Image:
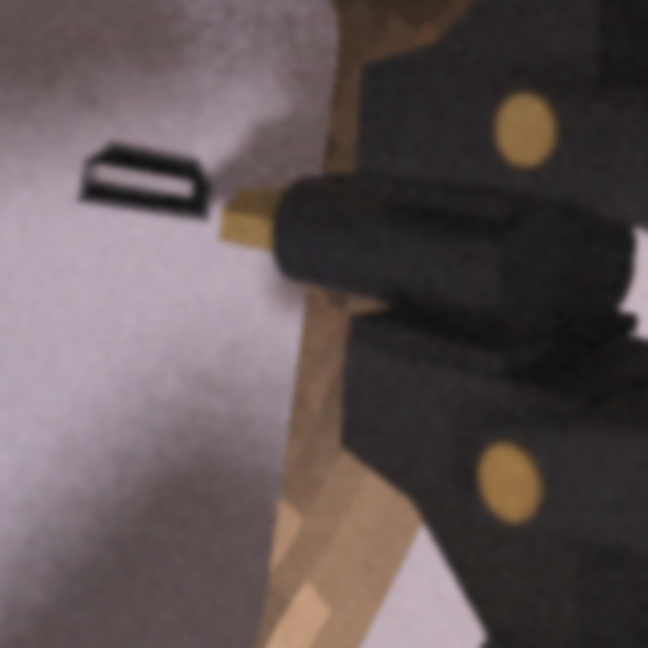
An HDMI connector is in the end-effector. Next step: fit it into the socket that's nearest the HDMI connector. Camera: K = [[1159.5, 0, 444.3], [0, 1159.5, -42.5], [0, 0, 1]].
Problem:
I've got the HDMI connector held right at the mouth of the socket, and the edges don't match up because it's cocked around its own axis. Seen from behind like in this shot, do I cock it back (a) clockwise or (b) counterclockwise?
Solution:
a
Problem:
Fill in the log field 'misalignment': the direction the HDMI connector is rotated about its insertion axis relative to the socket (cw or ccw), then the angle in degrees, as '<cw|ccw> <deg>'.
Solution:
ccw 11
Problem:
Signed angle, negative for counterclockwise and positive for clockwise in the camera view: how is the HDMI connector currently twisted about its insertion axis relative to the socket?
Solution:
-11°
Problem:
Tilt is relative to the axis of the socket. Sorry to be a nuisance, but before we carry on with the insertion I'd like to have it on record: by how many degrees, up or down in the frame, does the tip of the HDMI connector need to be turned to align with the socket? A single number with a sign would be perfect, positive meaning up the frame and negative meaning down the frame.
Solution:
-6°
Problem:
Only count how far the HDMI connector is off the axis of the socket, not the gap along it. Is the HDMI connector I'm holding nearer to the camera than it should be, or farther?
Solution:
It's farther than it should be.
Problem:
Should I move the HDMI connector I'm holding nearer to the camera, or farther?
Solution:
I should move it nearer.
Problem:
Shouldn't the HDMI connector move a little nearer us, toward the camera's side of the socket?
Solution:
Yes
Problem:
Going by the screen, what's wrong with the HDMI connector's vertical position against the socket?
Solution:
It's low
